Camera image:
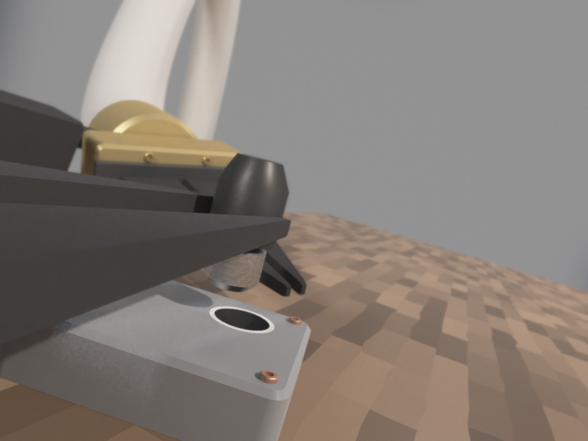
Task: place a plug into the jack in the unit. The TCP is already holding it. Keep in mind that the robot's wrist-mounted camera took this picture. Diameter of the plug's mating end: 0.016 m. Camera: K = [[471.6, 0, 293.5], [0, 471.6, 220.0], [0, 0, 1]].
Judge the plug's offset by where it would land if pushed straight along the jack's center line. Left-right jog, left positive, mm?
-6.1 mm

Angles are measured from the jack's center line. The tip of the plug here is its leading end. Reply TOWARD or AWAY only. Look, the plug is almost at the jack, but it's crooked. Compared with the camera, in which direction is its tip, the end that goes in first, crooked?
AWAY
